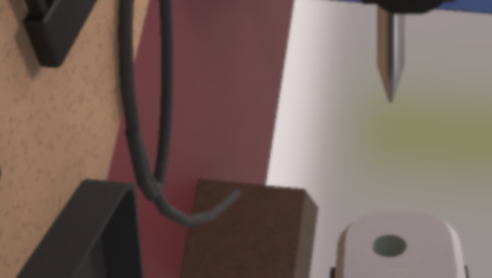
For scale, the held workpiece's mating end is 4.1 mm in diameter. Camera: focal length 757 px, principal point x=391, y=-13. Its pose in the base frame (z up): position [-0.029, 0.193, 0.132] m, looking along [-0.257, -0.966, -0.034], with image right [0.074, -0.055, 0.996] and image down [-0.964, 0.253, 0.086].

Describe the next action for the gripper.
It's lined up and straight, so slide it straight in.
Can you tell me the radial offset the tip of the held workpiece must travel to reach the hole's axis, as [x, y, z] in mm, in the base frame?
[0.0, 0.0, -0.2]
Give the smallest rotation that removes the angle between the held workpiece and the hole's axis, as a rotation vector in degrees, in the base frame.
[0, 0, 0]
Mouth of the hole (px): x=389, y=245
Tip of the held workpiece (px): x=390, y=101
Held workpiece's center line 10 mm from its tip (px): x=390, y=40
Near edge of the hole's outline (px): x=389, y=257
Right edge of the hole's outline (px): x=407, y=245
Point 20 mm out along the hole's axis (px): x=389, y=136
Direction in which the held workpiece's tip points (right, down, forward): [0.00, 0.95, 0.32]
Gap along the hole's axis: 25.9 mm
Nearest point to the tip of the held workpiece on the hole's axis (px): x=389, y=101
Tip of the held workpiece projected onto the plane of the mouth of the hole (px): x=390, y=245
